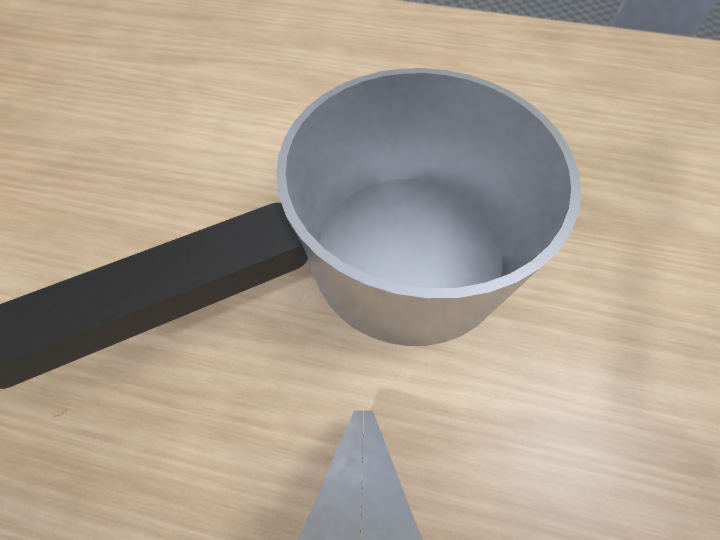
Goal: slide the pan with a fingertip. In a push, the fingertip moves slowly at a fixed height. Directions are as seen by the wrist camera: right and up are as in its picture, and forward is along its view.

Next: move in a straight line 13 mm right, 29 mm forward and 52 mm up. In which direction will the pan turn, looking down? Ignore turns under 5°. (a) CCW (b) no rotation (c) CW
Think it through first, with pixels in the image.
The push goes from (363, 421) to (391, 286).
In the image, it goes mostly up.
The center of mass is at (400, 228). Projected to the push's height, it's at (397, 247).
The push's line passes through the center of mass.
Pushing up, through the center of mass, slides it with almost no turn.
Answer: b
